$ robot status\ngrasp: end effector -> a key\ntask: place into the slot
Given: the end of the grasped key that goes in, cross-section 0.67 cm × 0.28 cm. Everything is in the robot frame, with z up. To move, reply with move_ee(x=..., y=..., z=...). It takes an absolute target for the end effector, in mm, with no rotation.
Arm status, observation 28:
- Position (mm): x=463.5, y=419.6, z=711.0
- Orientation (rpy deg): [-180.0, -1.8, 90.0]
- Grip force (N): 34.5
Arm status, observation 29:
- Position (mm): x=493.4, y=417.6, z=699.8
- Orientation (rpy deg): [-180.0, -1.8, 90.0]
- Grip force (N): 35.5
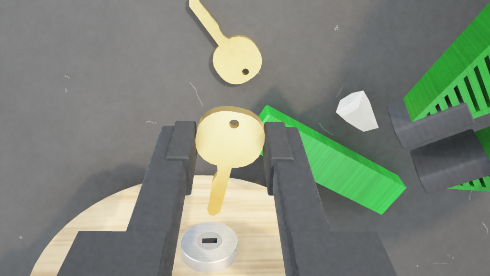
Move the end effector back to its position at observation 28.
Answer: move_ee(x=463.5, y=419.6, z=711.0)
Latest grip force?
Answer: 35.5 N
